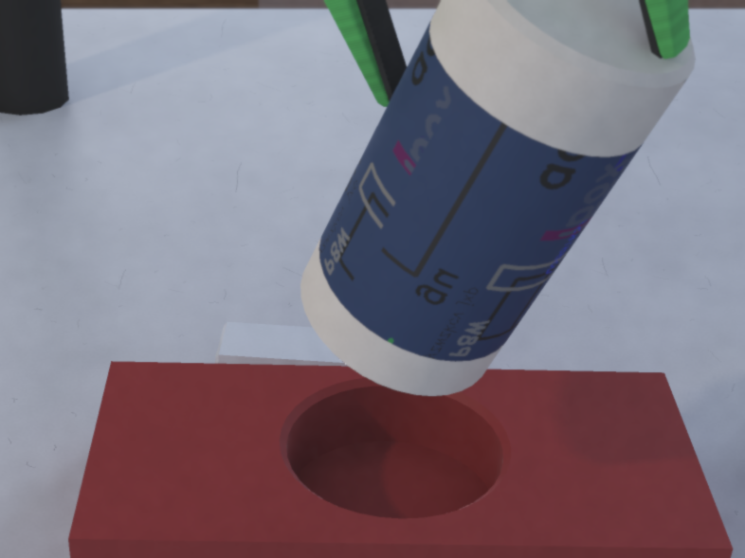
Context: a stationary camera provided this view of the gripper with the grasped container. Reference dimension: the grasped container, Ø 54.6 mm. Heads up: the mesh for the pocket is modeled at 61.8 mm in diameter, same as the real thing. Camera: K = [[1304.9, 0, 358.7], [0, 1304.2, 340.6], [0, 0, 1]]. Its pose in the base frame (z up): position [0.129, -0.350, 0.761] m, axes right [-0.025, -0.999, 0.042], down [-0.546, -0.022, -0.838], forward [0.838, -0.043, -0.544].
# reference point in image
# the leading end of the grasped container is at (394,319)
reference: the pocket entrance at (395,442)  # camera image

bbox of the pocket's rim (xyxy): [287, 380, 503, 513]
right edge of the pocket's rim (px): (503,450)
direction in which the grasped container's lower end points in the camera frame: [-0.38, 0.65, 0.66]
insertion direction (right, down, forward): [-0.04, 0.84, 0.54]
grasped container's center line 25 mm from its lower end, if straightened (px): (400,236)
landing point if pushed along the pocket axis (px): (386,449)

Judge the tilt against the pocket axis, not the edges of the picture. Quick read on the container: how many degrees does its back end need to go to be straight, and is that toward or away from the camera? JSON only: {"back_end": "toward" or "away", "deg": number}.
{"back_end": "away", "deg": 11}

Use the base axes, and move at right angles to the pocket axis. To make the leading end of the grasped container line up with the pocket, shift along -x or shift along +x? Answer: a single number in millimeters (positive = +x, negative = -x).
3.5

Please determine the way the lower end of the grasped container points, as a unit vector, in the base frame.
[0.21, 0.33, -0.92]

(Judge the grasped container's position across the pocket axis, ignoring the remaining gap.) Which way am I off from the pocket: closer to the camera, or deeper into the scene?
Closer to the camera.

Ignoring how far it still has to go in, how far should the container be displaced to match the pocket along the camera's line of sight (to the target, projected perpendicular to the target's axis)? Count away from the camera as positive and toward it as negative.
+3.7 mm

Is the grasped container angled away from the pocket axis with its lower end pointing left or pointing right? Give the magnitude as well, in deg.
20° left

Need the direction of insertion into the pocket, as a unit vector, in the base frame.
[0.00, 0.00, -1.00]

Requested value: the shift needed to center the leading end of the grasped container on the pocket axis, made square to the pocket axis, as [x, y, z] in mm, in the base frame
[3.5, -2.7, 0.0]

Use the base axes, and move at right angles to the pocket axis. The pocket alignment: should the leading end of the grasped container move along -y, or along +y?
-y

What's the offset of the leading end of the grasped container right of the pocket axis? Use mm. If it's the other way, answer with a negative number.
-2.4

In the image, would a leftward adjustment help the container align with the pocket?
No
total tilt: 23°
